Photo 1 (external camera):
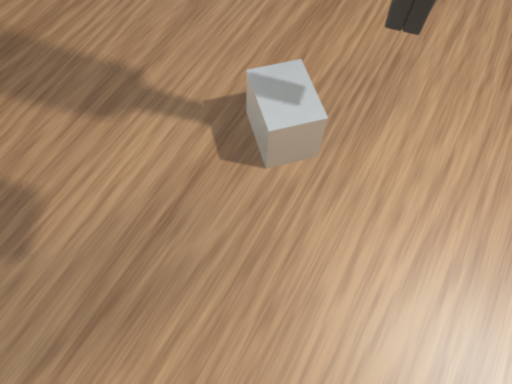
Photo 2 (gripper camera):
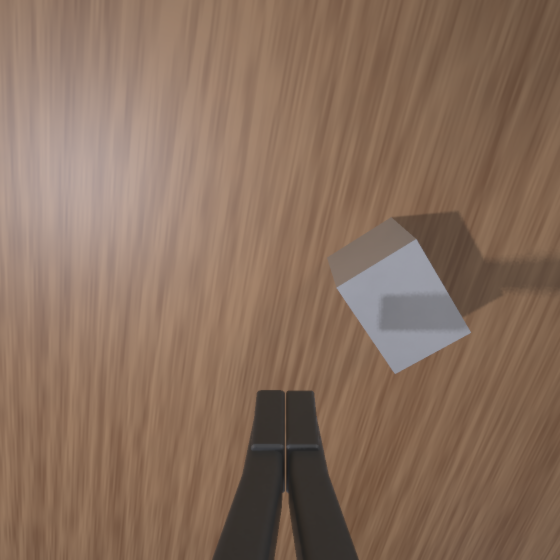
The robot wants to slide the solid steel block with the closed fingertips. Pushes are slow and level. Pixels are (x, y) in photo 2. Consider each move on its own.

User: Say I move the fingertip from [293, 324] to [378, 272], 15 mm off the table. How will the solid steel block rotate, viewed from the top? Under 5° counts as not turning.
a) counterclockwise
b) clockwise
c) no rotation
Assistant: b

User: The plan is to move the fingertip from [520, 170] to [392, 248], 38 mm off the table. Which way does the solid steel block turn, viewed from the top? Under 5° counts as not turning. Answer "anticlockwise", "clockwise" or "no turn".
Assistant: anticlockwise

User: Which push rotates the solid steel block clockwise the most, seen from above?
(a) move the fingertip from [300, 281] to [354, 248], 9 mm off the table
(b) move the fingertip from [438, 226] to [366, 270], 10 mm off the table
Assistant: (a)

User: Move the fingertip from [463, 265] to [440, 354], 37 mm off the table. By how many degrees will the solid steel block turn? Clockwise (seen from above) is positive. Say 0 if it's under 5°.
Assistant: 32

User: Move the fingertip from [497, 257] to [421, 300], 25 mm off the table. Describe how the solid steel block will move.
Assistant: It slides, and turns clockwise by about 25° (seen from above).

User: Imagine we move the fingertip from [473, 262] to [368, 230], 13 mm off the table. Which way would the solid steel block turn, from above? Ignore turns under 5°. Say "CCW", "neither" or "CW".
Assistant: CCW

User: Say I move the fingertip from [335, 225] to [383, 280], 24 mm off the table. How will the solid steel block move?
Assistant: It slides along with almost no turn.

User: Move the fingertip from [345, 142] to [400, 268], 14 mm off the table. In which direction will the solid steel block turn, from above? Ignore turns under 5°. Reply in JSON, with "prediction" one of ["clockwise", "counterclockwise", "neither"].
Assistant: {"prediction": "clockwise"}

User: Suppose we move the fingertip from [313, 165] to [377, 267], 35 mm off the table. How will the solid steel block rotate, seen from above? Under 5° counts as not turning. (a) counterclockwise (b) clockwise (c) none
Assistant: c

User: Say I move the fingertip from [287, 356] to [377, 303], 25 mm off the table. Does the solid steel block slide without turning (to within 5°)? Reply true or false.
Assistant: true
